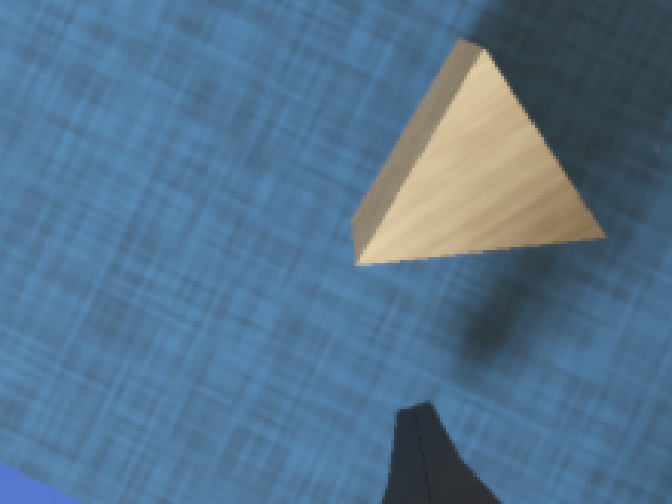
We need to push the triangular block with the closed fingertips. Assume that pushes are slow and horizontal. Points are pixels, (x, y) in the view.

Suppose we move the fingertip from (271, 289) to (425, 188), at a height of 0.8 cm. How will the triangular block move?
It slides along with almost no turn.
